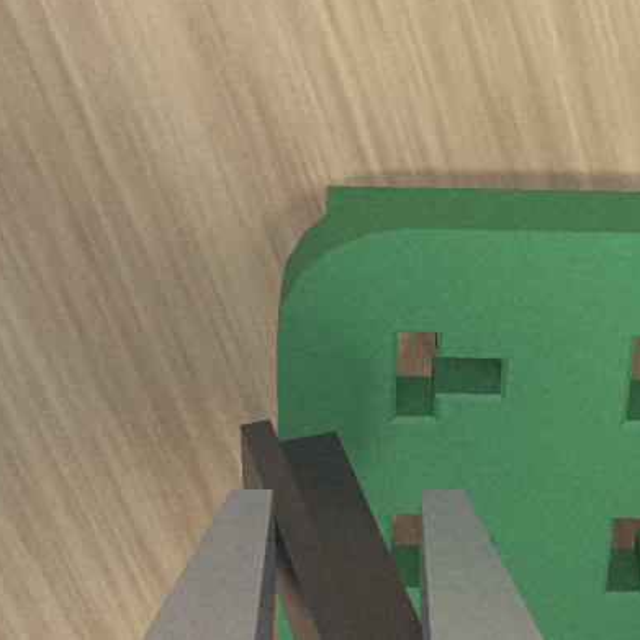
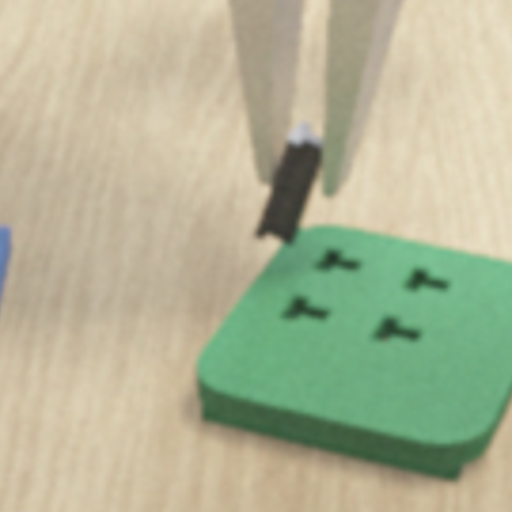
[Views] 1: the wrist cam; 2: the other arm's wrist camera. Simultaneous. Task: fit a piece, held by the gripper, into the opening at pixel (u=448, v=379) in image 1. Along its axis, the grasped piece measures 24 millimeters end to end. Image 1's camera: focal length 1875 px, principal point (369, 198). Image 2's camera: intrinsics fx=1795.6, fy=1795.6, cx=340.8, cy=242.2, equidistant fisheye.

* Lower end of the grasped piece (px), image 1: (289, 453)
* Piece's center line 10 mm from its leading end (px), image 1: (325, 542)
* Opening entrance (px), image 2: (340, 262)
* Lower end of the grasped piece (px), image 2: (276, 235)
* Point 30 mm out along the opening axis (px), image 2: (344, 125)
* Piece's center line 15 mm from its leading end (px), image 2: (298, 175)
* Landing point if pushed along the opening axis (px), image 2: (276, 257)
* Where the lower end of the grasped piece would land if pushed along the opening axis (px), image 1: (291, 410)
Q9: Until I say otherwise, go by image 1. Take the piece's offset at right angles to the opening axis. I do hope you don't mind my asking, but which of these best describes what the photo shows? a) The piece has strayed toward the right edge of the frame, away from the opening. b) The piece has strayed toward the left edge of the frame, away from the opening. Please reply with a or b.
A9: b
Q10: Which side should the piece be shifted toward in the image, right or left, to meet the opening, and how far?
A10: Right, 12 mm
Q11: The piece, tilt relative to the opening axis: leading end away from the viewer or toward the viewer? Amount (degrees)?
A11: 1.0° toward
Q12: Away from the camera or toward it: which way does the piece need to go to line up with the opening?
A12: toward
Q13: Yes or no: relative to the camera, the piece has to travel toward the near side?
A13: Yes
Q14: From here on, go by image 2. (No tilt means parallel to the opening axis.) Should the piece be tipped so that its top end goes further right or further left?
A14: left
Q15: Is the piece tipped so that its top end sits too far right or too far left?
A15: right
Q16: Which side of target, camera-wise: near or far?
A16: Far.
